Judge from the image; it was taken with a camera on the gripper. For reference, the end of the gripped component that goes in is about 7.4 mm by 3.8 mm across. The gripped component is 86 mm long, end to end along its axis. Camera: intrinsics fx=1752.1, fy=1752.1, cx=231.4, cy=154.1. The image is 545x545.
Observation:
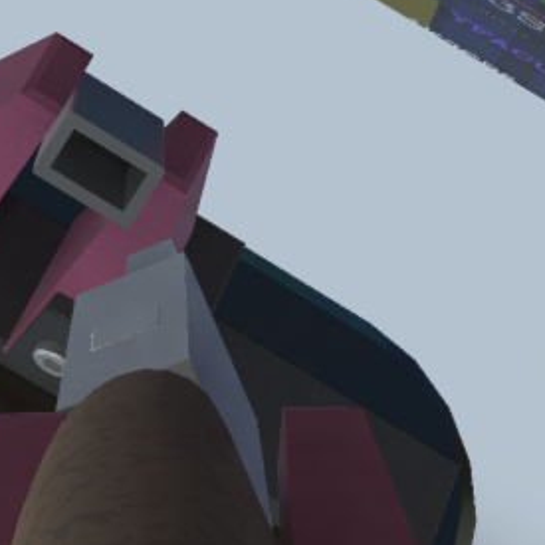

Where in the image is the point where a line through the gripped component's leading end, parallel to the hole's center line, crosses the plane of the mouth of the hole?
(166, 217)
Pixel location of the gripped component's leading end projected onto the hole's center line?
(87, 233)
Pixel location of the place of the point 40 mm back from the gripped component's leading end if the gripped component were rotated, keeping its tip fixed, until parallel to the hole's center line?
(167, 482)
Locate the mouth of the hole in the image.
(98, 170)
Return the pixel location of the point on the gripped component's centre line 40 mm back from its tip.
(167, 482)
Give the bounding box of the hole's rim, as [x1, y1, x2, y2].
[49, 128, 148, 212]
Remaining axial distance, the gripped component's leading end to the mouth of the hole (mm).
Can't tell exactly when looking along the axis: about 11 to 28 mm. A side view would settle it.
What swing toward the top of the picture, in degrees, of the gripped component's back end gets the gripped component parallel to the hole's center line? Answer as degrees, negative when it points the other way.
0
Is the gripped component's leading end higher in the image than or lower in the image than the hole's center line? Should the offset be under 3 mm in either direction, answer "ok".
Lower
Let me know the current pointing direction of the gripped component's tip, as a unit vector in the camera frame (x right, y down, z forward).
[-0.04, -0.21, 0.98]
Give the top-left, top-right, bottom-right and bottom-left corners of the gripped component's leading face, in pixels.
(127, 254), (171, 237), (206, 319), (163, 337)
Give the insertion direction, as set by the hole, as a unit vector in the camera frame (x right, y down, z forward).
[-0.04, -0.21, 0.98]
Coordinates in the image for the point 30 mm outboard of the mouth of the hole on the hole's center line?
(84, 256)
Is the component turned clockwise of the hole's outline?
Yes.
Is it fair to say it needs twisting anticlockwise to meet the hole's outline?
Yes
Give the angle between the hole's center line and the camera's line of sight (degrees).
13°
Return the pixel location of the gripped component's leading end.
(167, 287)
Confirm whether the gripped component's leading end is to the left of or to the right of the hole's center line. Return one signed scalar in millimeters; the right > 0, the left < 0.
6.2
